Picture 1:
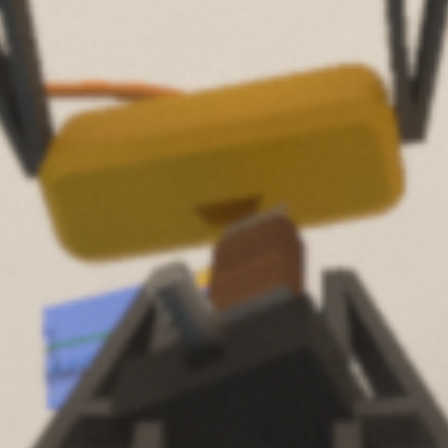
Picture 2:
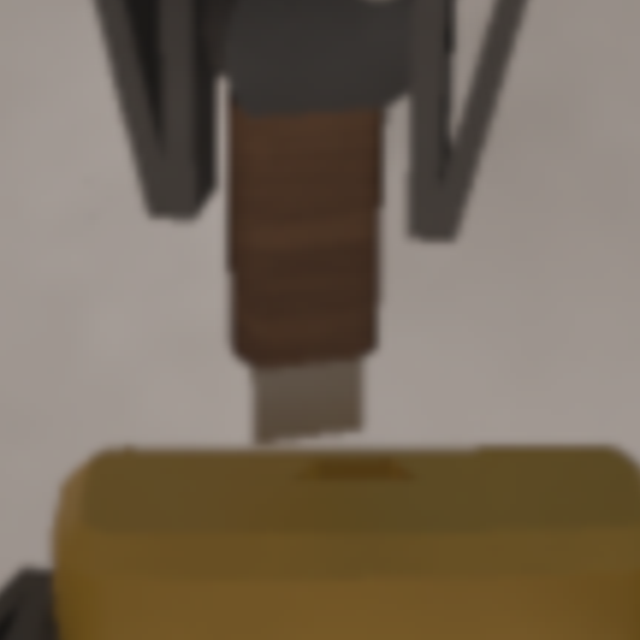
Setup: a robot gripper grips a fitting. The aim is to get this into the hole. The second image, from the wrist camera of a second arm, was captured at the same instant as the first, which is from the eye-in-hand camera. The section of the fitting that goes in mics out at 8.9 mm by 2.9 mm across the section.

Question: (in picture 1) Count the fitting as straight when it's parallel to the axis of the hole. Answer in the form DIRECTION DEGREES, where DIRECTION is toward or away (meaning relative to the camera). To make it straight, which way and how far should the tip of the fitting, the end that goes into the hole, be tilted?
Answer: toward 2
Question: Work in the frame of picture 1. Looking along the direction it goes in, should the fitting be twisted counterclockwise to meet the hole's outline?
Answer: No.
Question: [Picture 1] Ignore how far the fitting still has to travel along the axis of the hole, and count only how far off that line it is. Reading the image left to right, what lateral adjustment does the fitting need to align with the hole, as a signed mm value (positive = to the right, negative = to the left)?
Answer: -4.0 mm
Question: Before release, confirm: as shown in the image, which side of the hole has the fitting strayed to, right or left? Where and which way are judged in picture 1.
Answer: Right
